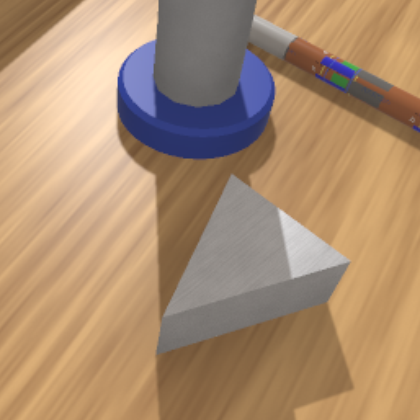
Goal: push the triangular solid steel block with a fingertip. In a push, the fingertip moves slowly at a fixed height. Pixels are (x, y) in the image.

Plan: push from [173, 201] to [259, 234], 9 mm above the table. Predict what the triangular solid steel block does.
It slides, and turns clockwise by about 40° (seen from above).
